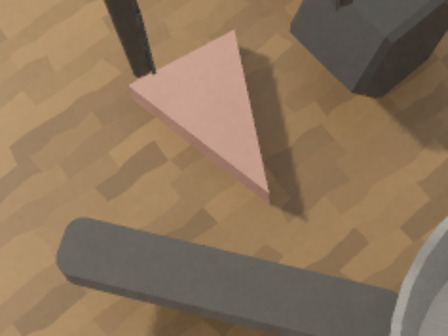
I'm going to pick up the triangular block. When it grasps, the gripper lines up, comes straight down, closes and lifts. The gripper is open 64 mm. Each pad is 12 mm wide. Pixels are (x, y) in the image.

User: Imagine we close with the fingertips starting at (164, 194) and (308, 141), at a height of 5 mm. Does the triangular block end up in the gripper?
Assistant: Yes
